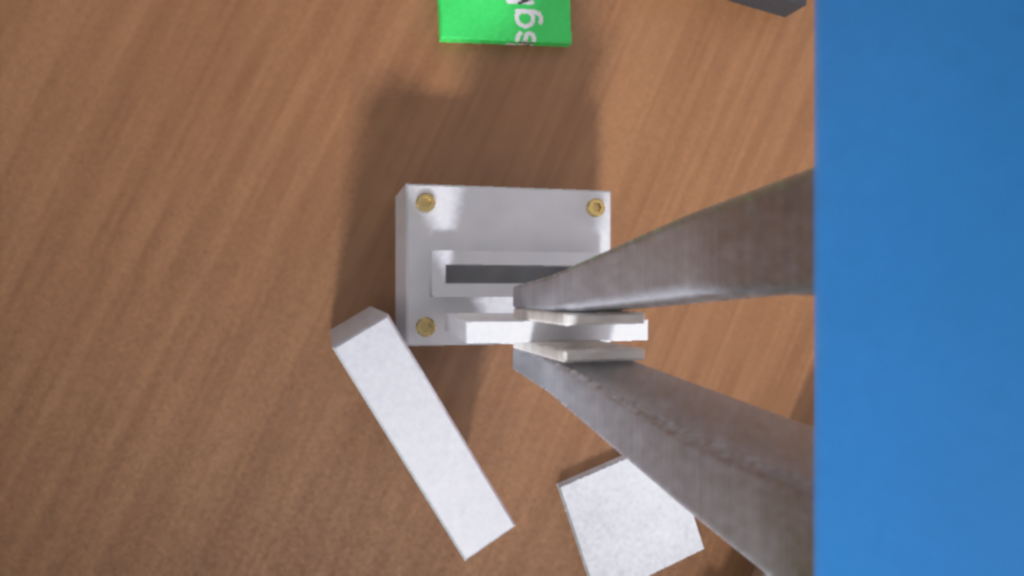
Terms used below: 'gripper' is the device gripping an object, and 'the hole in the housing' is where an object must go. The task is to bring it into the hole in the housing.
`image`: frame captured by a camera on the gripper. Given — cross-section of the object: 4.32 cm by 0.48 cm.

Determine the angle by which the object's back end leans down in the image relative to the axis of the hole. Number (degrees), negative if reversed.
0
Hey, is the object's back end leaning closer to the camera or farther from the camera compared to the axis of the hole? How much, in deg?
2° closer
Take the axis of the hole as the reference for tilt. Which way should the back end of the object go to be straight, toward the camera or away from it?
Away from the camera, by 2°.
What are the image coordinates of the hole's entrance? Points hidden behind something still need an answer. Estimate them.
(519,274)
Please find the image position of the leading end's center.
(519,321)
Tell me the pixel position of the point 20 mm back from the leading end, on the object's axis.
(536,325)
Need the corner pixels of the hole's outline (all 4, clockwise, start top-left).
(445,264), (590,265), (590,283), (445,283)
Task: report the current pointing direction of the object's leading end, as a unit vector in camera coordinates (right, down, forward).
[-0.21, -0.01, 0.98]
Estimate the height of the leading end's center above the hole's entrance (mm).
3.0
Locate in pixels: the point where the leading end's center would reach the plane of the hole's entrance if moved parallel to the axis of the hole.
(516,320)
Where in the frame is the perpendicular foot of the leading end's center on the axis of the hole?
(522,274)
